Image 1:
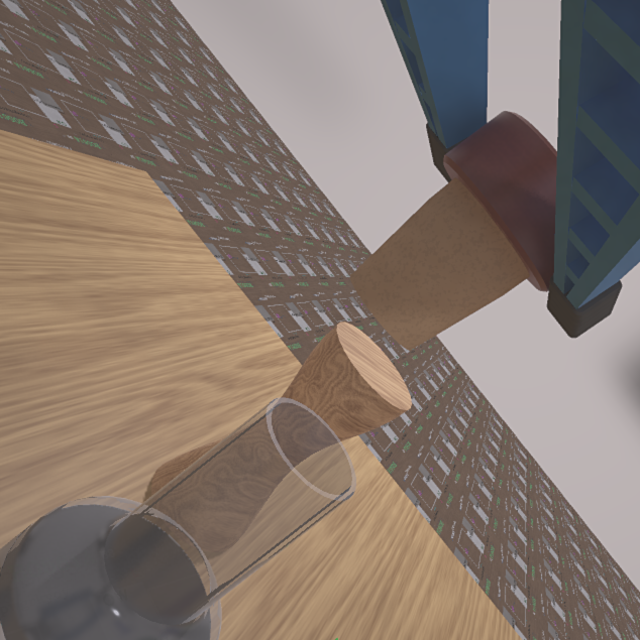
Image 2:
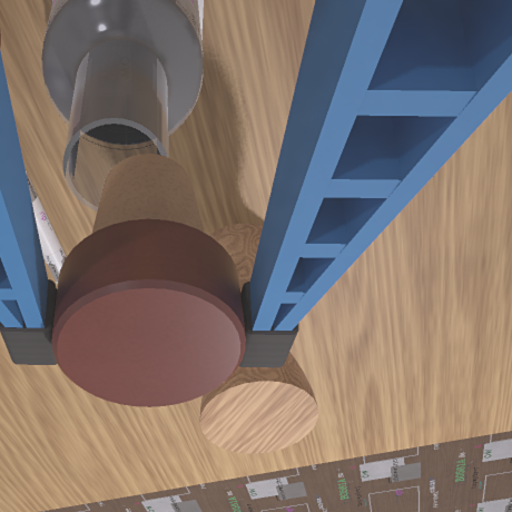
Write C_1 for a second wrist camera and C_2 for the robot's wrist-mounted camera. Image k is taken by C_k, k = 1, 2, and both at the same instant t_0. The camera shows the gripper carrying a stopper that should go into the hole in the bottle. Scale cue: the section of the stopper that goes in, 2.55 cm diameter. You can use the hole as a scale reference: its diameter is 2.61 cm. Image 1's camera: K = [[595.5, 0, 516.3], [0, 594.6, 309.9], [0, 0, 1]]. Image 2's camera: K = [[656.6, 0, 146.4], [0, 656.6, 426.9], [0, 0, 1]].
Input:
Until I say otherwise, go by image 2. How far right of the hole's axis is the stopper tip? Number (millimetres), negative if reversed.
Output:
+8.1
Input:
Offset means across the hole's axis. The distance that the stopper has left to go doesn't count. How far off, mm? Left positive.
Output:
-8.1 mm
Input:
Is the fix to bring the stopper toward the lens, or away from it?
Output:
Away from the lens, 15.9 mm.
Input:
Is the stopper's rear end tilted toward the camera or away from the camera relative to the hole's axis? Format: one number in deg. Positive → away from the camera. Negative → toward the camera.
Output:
+4
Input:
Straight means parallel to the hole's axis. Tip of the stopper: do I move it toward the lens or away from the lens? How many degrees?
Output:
Away from the lens, 4°
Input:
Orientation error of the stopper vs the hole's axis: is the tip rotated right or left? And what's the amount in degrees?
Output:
Left, 1°
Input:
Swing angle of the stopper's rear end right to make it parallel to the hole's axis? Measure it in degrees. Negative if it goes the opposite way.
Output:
-1
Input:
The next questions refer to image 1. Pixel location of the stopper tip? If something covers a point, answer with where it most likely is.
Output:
(381, 312)
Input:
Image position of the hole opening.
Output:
(313, 447)
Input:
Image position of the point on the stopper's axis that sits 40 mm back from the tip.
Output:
(531, 198)
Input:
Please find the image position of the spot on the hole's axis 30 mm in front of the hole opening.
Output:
(413, 368)
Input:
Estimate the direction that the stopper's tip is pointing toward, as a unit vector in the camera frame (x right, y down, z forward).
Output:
[-0.79, 0.61, -0.03]
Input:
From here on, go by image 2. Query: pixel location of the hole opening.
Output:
(116, 169)
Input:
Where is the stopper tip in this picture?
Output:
(147, 193)
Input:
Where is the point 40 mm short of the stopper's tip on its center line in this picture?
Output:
(148, 328)
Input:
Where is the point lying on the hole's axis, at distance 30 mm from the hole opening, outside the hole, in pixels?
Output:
(111, 237)
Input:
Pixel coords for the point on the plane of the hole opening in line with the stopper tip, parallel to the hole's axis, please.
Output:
(149, 114)
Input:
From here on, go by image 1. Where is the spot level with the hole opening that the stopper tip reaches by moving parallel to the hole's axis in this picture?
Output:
(254, 413)
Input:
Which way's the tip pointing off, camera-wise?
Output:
Toward the camera.
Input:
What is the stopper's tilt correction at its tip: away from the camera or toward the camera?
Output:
The tip needs 4° away from the camera.
